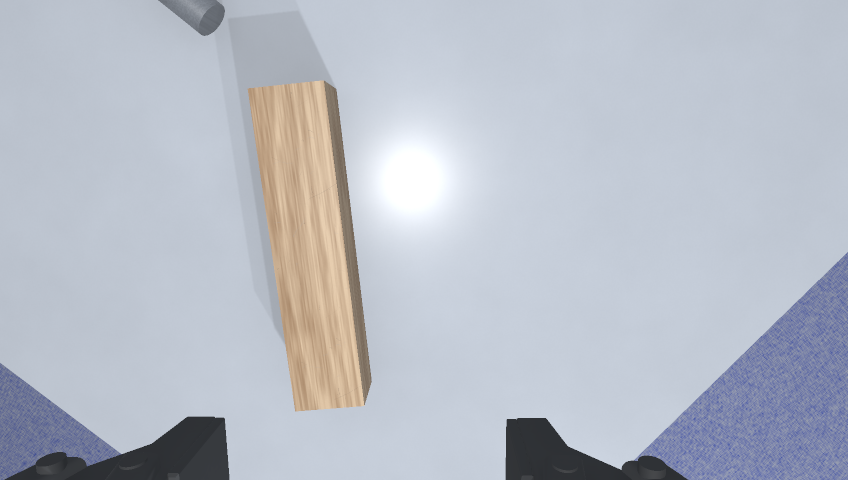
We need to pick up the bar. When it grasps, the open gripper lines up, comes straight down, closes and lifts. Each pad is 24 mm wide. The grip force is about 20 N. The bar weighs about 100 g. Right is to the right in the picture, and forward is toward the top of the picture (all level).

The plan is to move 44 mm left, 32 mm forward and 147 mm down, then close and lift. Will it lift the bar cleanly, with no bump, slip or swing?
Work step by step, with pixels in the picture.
Open fingertips: (259, 231) and (381, 231)
Their height above the table: 18 mm
Way in: clear.
The fingers overlap it by 11 mm from their tips.
Width at the pads: 36 mm
Once gripped, the pads press on it head-on.
Weight: about 100 g
Center of mass: (315, 249), 10 mm horizontally from the middle of where it's gripped
The pads can hold that.
Answer: Yes

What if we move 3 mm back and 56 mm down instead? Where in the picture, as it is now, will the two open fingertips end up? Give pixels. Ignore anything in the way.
(298, 373) and (482, 373)

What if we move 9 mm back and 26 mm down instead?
(269, 440) and (491, 441)
